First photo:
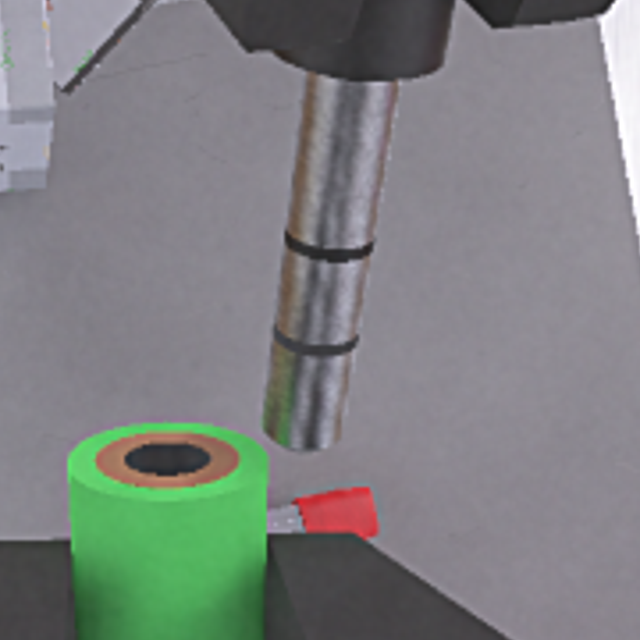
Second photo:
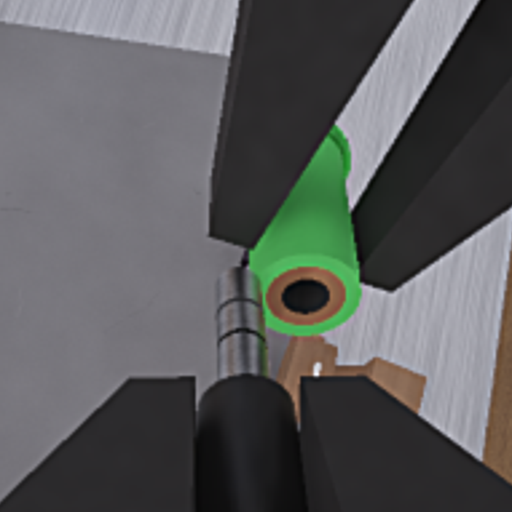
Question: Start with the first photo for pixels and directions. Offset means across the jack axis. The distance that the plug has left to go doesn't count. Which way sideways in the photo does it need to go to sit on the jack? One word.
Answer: left
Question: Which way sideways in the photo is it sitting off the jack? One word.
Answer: right
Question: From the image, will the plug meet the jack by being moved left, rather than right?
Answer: Yes
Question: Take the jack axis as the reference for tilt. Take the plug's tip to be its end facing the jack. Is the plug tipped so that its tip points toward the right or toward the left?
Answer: Its tip points toward the left.
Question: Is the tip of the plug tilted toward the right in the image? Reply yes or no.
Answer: no
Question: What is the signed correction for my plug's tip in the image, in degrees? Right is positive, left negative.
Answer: 5°
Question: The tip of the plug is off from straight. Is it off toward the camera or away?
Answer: away
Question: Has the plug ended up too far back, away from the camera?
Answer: Yes
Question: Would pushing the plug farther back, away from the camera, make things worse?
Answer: Yes
